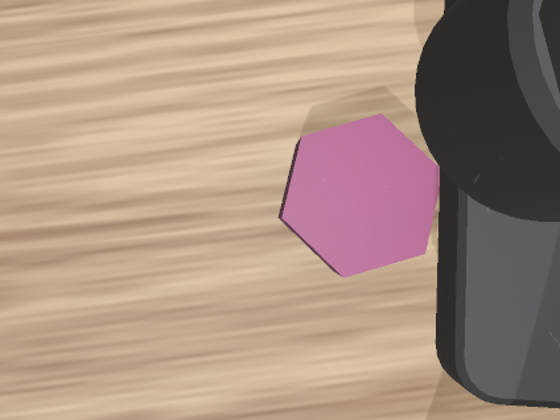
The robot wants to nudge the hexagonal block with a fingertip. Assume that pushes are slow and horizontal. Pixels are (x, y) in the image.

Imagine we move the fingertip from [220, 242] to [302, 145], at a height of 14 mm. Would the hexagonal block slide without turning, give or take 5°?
No
